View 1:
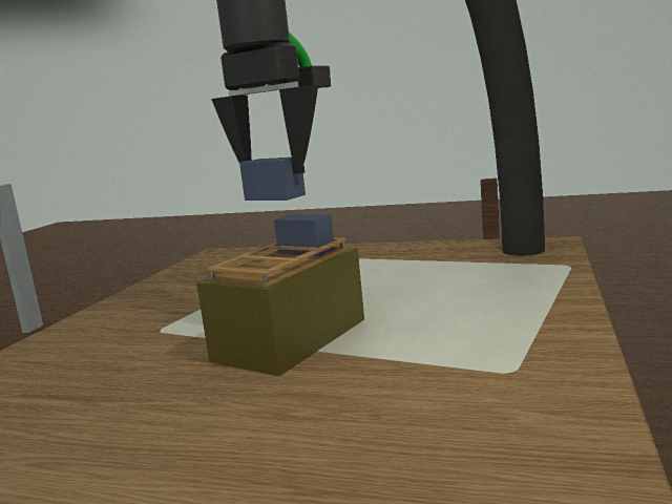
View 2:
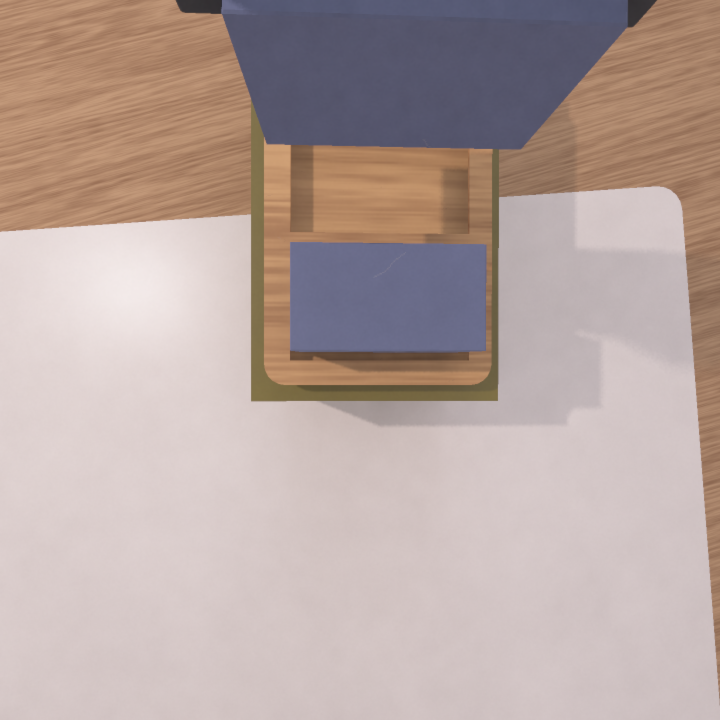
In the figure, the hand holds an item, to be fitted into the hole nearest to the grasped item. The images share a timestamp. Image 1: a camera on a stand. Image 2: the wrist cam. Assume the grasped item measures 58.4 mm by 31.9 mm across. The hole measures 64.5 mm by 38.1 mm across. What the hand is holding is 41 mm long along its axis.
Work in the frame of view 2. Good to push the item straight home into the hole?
Yes. It's lined up and straight, so push it straight in.
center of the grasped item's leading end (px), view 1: (275, 197)
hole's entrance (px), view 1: (280, 252)
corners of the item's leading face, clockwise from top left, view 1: (244, 200), (263, 195), (305, 195), (287, 200)
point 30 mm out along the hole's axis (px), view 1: (277, 225)
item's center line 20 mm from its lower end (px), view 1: (272, 179)
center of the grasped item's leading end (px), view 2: (395, 78)
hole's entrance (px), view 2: (380, 179)
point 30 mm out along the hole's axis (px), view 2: (389, 141)
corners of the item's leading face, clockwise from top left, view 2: (267, 3), (520, 12), (520, 150), (267, 145)
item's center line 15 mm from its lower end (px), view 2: (404, 32)
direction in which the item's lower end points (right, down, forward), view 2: [-0.04, -0.01, 1.00]
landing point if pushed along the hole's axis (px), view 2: (375, 178)
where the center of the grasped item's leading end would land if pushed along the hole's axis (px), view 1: (281, 252)
